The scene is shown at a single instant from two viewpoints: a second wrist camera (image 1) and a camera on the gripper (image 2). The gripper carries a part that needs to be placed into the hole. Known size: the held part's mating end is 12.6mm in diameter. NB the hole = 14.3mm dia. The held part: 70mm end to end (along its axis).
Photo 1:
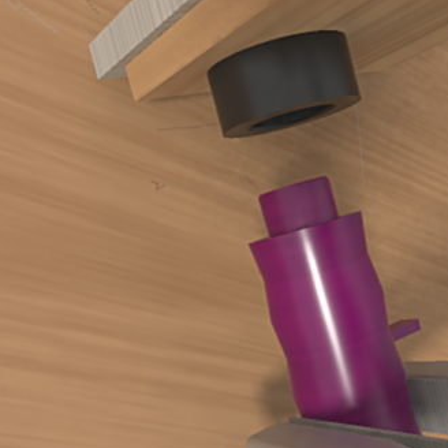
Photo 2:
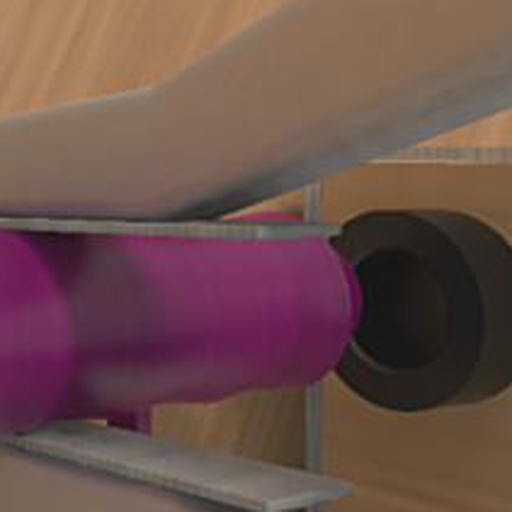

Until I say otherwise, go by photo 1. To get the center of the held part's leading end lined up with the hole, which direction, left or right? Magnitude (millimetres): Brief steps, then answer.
Tip at [292, 185], hole at [291, 118]
Gap along the axis ≈ 10.9 mm
Pushed straight in, it lands at [276, 122]
Its miss has a component of 16.4 px left
Scale that way ≈ 5.98 px/mm
Offset = 16.4 / 5.98 = 2.7 mm
Final answer: 2.7 mm right
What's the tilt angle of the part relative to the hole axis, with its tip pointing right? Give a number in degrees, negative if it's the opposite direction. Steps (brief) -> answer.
Tip at [292, 185]
30 mm back along its center line: [340, 353]
If it were straight, that would be at [336, 354]
The difference has a component of 4.2 px right
At about 5.79 px/mm, that's 4.2 / 5.79 = 0.7 mm
Its rear end leans asin(0.7 / 30) = 1° that way, so its tip points left
Final answer: -1
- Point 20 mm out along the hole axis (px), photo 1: [321, 233]
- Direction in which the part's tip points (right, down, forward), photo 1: [-0.28, -0.96, -0.08]
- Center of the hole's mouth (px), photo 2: [391, 309]
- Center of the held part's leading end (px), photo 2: [317, 295]
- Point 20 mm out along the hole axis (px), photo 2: [277, 318]
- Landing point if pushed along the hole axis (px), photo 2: [377, 291]
